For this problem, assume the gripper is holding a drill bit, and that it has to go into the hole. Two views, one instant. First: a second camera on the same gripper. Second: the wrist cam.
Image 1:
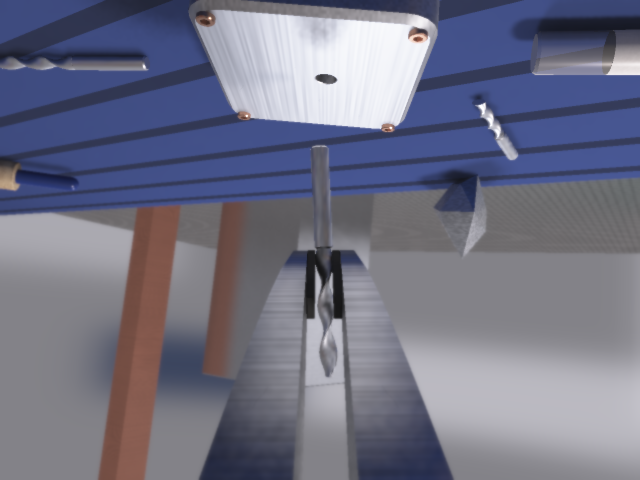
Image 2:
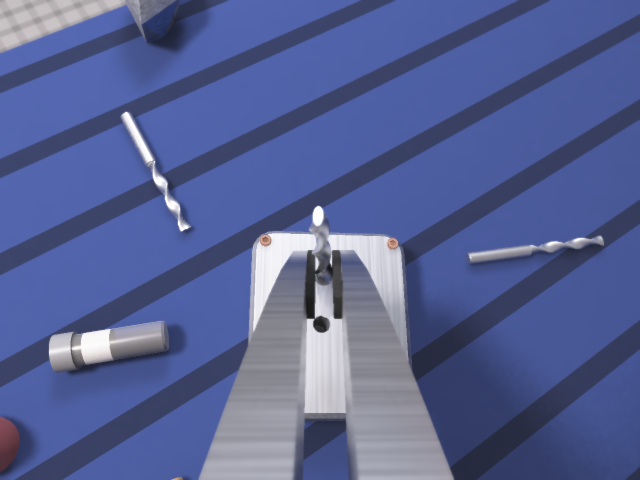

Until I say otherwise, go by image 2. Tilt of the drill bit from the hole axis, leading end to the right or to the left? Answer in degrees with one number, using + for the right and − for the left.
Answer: 8
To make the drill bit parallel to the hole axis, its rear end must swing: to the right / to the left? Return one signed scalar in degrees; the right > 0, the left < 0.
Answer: 8
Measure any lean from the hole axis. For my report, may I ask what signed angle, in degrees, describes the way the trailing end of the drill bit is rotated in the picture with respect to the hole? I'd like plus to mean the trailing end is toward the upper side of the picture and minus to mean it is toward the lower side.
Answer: +6°
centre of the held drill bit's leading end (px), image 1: (319,146)
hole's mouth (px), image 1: (325,79)
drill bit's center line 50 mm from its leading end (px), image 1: (326,311)
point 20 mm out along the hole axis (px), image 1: (320,140)
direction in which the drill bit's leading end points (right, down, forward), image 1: [-0.04, -1.00, 0.05]
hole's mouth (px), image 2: (321,324)
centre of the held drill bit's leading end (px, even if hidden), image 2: (327,310)
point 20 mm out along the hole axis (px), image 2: (326,312)
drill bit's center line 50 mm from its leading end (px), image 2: (321,249)
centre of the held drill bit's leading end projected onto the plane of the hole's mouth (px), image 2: (321,324)
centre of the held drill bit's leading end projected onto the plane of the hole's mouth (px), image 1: (325,79)
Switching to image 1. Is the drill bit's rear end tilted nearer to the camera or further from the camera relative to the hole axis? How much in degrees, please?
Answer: further, 5°
